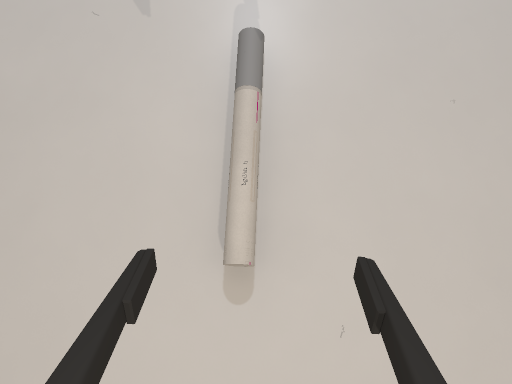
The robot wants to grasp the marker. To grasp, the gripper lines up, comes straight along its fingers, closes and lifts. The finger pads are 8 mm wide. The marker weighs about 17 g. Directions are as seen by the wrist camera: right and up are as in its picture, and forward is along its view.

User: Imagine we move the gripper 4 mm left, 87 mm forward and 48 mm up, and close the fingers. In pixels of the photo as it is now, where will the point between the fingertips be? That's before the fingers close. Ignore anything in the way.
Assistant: (247, 142)

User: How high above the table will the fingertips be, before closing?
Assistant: 15 mm

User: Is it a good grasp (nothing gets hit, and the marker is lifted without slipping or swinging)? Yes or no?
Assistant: No

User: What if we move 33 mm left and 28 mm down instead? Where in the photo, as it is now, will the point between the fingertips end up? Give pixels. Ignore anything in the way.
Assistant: (145, 356)

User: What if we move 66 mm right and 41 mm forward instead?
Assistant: (413, 242)

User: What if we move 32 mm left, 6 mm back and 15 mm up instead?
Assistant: (140, 214)

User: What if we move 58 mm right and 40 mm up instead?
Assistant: (452, 127)

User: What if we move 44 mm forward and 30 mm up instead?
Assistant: (255, 170)

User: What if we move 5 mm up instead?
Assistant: (255, 245)

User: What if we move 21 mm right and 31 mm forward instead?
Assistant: (310, 246)
